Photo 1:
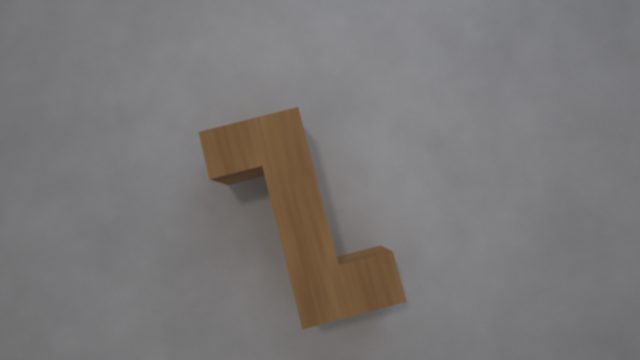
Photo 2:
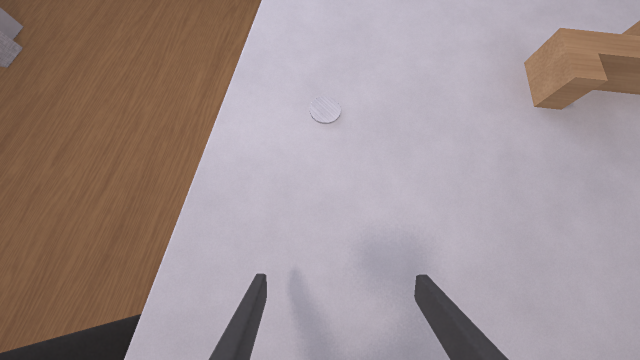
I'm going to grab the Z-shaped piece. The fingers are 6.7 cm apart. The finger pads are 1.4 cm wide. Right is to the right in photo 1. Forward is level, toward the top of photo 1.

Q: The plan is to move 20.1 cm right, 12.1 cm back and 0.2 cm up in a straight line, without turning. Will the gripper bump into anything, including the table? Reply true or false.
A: false
